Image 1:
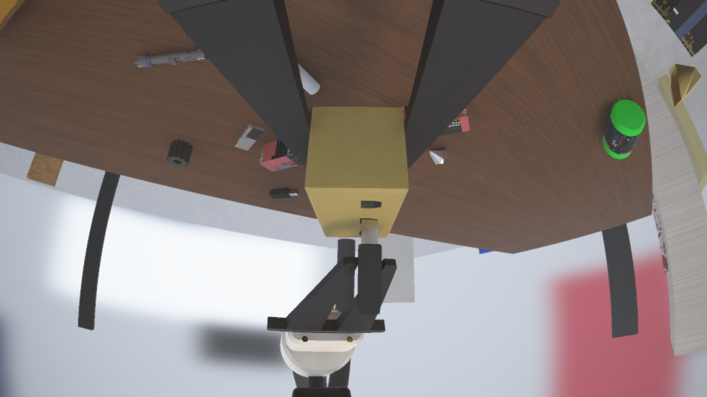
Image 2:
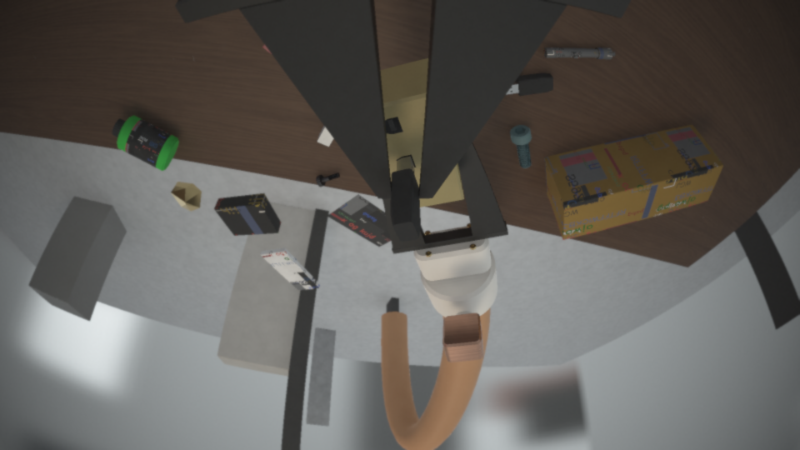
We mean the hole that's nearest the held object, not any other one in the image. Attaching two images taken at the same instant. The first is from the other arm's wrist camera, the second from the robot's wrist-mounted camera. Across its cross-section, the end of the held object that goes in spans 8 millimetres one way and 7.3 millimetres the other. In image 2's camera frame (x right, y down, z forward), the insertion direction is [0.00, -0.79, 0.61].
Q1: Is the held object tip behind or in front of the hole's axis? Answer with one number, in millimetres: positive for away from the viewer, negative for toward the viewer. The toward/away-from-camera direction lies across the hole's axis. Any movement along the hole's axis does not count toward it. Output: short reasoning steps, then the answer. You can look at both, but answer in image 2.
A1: Image 2: tip at [405, 163], hole at [405, 162]
Image 1: tip at [369, 221], hole at [368, 221]
Let g be the gap along the axis, d the offset away from image 2's camera, and s the offset to the right in image 2
s ≈ -0.2 mm
In image 2 it looks 0.3 mm out along the axis: 0.66 g + 0.75 d = 0.3
In image 1 it looks 0.1 mm out along the axis: 0.96 g - 0.27 d - 0.09 s = 0.1
Solving: g = 0.2 mm, d = 0.3 mm
=> 0.3
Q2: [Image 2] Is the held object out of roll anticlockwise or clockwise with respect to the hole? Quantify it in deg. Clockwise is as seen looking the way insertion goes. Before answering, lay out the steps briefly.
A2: Across its tip, its midline runs from [398, 164] to [412, 161]
Matched to the hole, that would run from [398, 164] to [412, 161]
So it's rolled about 0°
=> 0°
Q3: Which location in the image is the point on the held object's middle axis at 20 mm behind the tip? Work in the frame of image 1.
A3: [369, 264]
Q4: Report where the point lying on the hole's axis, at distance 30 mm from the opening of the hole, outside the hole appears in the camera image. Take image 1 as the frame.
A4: [368, 286]
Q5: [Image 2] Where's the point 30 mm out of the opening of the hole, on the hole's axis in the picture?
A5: [406, 209]
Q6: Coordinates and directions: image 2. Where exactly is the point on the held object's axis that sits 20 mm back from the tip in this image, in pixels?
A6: [405, 193]
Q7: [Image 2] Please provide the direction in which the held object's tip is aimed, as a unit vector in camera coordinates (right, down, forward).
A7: [0.00, -0.79, 0.61]
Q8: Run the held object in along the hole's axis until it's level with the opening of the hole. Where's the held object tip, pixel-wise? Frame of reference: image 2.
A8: [405, 163]
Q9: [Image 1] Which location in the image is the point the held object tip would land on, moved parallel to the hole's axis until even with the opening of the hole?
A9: [369, 221]
